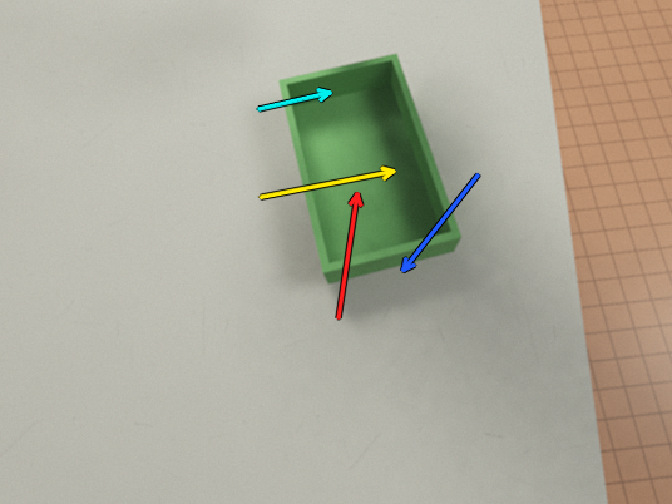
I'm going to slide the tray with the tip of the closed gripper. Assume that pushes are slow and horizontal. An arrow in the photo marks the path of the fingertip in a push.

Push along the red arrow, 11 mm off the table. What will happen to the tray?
It slides along with almost no turn.
